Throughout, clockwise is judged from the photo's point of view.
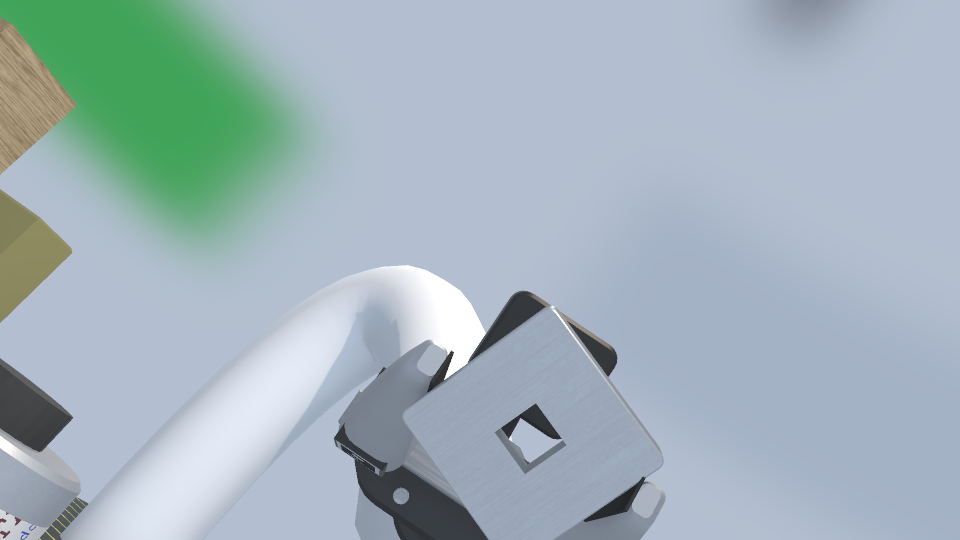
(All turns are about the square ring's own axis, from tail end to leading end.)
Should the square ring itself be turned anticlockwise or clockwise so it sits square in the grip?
anticlockwise
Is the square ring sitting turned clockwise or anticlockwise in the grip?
clockwise
